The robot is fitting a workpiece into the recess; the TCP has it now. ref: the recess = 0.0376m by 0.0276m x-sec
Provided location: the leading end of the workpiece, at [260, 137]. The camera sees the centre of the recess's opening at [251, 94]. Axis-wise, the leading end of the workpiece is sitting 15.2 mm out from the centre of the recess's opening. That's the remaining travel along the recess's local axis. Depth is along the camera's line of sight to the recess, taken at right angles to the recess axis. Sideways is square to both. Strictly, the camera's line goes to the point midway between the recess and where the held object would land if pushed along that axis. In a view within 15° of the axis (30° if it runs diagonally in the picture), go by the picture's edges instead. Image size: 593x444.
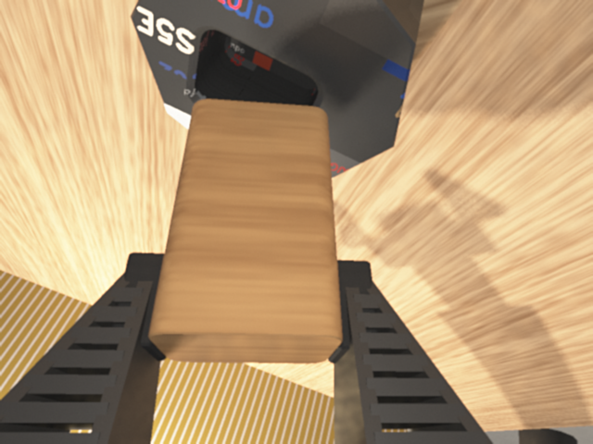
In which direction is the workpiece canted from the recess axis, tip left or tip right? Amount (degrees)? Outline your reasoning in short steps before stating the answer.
Tip at [260, 137]
50 mm back along its center line: [250, 303]
If it were straight, that would be at [184, 287]
The difference has a component of 65.2 px right
At about 4.52 px/mm, that's 65.2 / 4.52 = 14.4 mm
Its tail end leans asin(14.4 / 50) = 17° that way, so its tip points left
So: Left, 17 degrees
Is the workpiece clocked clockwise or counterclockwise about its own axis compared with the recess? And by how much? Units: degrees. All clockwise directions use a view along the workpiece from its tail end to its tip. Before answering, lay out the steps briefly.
Across its tip, its midline runs from [196, 133] to [322, 141]
Matched to the recess, that would run from [196, 122] to [319, 151]
So it's rolled about 14° counterclockwise
So: Counterclockwise, 14 degrees
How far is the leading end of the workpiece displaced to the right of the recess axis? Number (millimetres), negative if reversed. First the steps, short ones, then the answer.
Tip at [260, 137], recess at [251, 94]
Gap along the axis ≈ 15.2 mm
Pushed straight in, it lands at [276, 106]
Its miss has a component of 28.0 px right
Scale that way ≈ 3.28 px/mm
Offset = 28.0 / 3.28 = 8.5 mm
So: 8.5
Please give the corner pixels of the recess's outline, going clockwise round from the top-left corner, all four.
[199, 26], [322, 87], [291, 148], [190, 100]
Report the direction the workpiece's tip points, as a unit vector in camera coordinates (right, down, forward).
[-0.01, -0.86, 0.51]
